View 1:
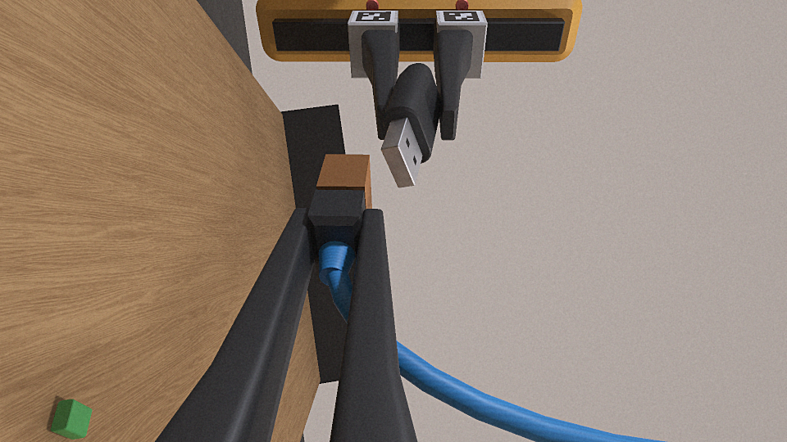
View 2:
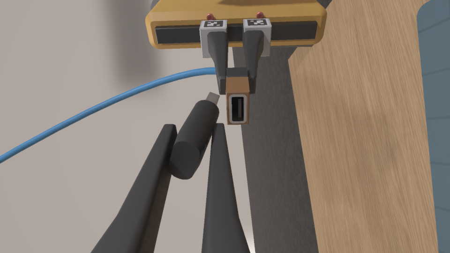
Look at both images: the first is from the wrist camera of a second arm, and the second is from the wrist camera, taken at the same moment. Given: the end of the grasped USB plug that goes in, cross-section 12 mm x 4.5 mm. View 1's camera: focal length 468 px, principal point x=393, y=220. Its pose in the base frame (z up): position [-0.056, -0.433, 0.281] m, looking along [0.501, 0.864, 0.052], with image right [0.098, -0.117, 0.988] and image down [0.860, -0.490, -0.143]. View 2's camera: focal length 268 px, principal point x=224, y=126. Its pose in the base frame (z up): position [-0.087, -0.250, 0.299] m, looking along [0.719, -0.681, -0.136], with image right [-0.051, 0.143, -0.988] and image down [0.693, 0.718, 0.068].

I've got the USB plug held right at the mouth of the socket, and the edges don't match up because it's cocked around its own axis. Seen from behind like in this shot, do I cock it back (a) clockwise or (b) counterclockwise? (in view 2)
b
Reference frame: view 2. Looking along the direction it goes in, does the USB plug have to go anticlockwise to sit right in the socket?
Yes
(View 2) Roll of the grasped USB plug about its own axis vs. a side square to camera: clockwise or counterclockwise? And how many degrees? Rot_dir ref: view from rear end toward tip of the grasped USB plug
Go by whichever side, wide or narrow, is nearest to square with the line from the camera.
7° counterclockwise
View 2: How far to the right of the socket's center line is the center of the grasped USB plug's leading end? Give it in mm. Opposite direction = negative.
-11.4
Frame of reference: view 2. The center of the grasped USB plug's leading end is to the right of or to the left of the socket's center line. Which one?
Left
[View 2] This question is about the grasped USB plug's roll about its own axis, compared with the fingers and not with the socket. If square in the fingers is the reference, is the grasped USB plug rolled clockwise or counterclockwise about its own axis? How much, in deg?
20° clockwise
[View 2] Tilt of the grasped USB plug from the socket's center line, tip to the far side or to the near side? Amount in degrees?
6° to the far side
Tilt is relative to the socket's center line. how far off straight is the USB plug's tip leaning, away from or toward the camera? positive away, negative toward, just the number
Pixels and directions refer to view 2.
+6°
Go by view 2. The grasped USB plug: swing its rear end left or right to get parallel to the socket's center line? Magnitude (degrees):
9° right
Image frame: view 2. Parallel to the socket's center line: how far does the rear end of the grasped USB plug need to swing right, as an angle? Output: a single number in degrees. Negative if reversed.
9
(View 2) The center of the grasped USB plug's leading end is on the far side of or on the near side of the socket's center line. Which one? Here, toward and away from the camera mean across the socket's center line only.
Near side
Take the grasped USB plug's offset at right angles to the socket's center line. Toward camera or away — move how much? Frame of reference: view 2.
2.8 mm away from the camera.
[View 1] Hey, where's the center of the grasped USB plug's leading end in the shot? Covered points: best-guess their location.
x=398, y=168
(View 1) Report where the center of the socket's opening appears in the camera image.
x=350, y=185
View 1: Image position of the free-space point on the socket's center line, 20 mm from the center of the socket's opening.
x=358, y=143
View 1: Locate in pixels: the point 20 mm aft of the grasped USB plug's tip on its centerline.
x=412, y=120
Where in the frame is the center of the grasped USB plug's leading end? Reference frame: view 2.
x=211, y=105
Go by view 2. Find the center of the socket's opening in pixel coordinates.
x=237, y=109
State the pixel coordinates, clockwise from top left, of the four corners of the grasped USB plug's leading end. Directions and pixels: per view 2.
x=209, y=91, x=220, y=95, x=212, y=118, x=202, y=115
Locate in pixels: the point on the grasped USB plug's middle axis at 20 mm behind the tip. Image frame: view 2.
x=198, y=130
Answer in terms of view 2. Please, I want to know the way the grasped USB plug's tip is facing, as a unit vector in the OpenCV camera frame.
[0.18, -0.51, 0.84]
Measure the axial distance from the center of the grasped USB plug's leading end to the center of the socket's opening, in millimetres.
2.1
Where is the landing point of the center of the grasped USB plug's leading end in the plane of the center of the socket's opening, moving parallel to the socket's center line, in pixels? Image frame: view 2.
x=211, y=102
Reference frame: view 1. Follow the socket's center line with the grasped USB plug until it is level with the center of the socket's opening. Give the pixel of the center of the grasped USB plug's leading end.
x=398, y=172
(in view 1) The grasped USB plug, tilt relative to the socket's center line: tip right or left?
Left
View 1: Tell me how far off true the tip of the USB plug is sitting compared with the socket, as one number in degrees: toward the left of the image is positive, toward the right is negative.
8°
